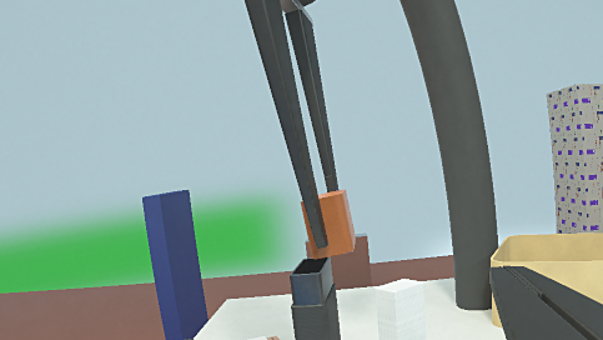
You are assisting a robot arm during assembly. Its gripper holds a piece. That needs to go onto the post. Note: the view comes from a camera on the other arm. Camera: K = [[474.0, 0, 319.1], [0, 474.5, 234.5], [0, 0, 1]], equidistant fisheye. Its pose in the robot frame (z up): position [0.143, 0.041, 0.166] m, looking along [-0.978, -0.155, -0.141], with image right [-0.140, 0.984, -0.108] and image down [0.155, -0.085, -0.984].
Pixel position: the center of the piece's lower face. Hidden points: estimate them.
(335, 247)

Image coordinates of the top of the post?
(311, 265)

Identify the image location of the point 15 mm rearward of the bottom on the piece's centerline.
(329, 216)

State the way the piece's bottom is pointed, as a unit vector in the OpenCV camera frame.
[0.21, 0.97, 0.12]

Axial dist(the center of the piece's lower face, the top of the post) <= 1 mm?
no

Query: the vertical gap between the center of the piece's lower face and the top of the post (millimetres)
8

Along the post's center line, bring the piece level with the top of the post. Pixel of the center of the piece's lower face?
(337, 263)

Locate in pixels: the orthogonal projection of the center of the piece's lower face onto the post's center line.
(309, 249)

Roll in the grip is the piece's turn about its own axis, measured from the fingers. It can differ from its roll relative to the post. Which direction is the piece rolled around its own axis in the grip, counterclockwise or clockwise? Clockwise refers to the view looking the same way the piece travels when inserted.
counterclockwise

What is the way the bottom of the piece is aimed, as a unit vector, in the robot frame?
[0.00, 0.10, -0.99]

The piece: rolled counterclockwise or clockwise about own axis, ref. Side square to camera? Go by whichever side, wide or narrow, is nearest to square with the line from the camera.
clockwise

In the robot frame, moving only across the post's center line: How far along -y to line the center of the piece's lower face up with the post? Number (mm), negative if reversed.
13

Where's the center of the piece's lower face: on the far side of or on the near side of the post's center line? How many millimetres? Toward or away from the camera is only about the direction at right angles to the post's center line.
Unclear from this view: somewhere between 7 mm to the near side and 6 mm to the far side. I'd look again from closer, or from another side.

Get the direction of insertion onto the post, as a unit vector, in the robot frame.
[0.00, 0.00, -1.00]

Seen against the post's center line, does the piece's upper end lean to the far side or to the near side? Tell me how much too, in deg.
1 deg to the far side

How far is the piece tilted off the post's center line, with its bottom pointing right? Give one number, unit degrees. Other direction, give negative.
6

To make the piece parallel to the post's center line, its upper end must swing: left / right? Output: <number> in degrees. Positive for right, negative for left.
6
